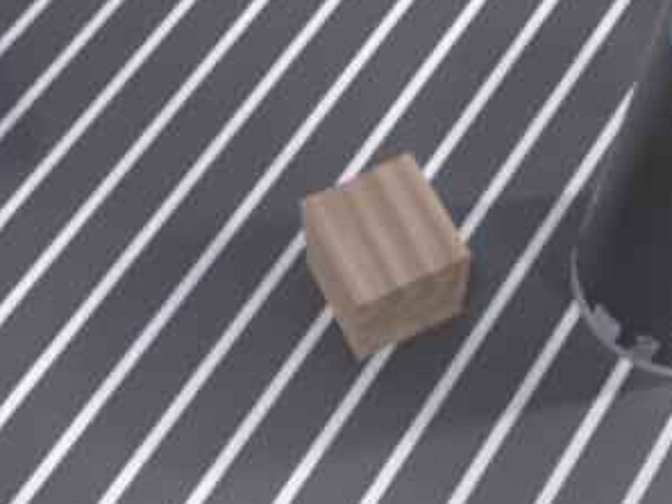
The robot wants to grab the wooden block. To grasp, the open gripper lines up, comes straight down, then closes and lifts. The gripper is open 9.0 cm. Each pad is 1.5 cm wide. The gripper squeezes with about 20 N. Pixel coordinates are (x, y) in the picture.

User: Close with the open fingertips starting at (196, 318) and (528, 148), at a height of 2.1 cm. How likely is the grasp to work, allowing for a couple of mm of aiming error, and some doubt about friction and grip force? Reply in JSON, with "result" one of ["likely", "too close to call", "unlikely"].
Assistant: {"result": "likely"}
